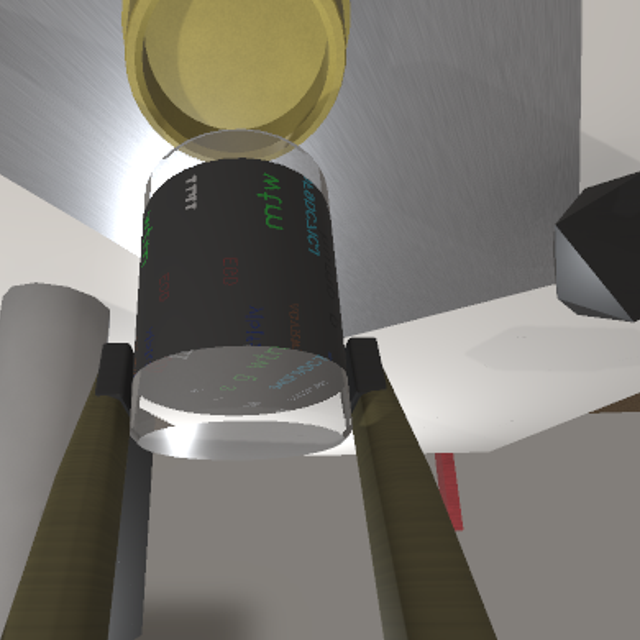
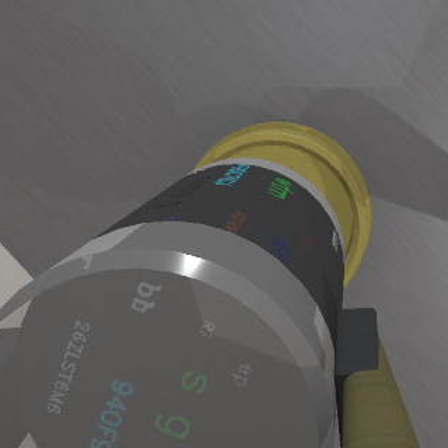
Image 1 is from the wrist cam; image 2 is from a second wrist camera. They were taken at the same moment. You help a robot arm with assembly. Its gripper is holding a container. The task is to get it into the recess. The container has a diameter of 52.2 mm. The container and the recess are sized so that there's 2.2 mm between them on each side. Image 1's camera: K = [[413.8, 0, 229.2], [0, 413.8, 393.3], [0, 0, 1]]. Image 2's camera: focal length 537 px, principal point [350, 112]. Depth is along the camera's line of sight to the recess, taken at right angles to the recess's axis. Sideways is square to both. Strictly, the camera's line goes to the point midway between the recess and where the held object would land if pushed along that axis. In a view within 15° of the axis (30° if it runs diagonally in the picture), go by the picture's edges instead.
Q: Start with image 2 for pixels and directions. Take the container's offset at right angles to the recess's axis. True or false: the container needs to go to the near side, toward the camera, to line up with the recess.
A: False
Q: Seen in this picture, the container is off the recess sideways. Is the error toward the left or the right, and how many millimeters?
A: Toward the left, 3 mm
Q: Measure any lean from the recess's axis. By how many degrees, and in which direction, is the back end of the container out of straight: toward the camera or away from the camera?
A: 2°, away from the camera
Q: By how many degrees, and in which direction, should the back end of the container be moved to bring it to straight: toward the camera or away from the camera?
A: 2°, toward the camera
